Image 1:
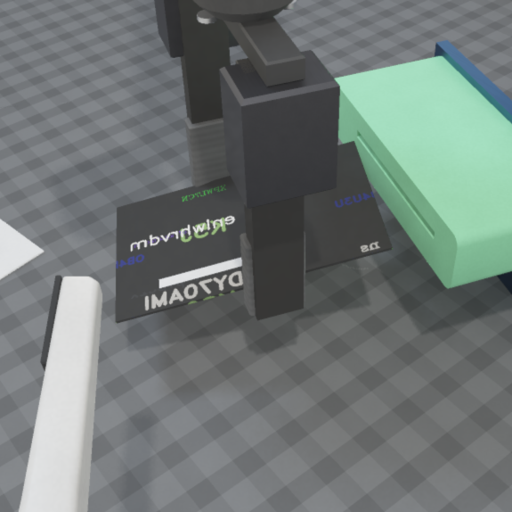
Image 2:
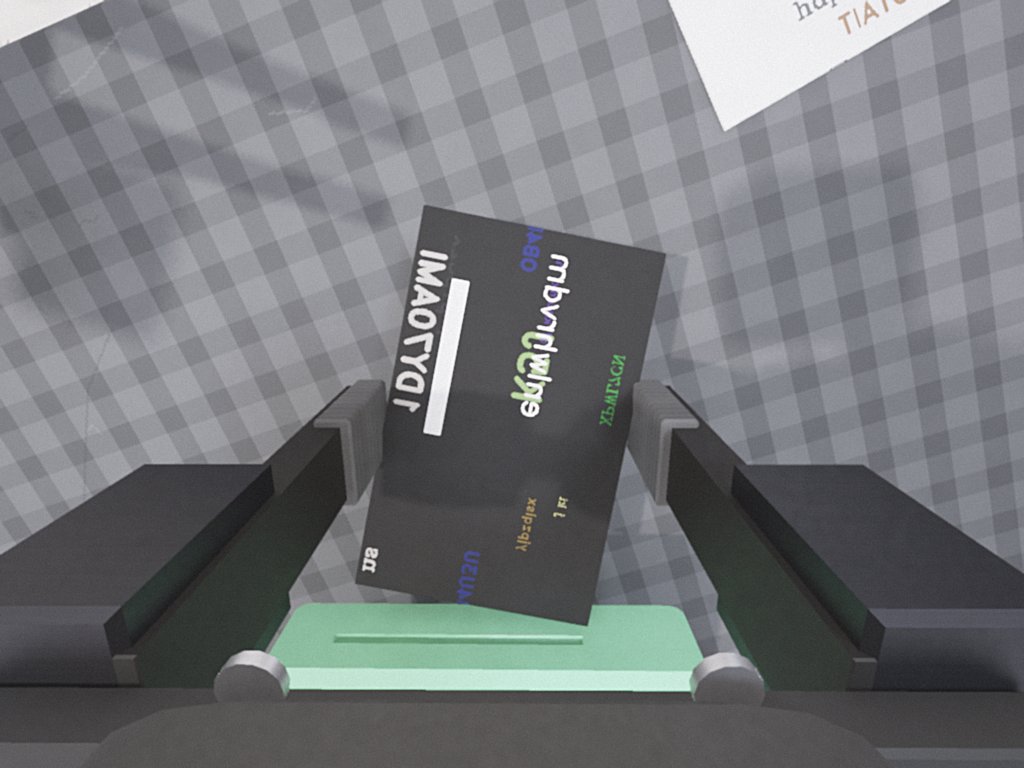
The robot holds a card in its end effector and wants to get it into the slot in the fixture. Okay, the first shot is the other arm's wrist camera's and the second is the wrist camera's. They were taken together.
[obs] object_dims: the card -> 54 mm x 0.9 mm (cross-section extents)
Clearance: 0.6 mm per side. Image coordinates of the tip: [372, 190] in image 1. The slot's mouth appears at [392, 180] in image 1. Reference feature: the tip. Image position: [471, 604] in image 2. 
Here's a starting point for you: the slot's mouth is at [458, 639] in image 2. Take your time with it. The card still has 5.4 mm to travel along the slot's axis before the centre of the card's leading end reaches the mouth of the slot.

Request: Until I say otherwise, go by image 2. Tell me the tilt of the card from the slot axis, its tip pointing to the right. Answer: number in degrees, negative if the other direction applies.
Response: -12
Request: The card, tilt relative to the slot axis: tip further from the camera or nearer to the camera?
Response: Nearer
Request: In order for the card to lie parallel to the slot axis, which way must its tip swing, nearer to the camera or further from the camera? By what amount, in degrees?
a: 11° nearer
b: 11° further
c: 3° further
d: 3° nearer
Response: b
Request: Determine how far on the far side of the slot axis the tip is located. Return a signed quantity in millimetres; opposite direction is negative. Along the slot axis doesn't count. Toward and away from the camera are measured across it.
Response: 4.3
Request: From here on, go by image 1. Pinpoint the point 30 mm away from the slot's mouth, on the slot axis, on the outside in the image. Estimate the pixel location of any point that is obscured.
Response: [302, 202]
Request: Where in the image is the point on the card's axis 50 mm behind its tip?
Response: [221, 232]
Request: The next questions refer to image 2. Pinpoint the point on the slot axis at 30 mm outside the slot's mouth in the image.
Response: [453, 518]
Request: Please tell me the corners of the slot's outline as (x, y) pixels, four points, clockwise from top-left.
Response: [337, 635], [580, 637], [581, 643], [334, 641]
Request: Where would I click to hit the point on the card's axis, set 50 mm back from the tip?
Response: [514, 390]
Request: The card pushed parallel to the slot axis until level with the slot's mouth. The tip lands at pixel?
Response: [472, 624]
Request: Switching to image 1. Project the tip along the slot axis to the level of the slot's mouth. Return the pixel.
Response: [387, 187]
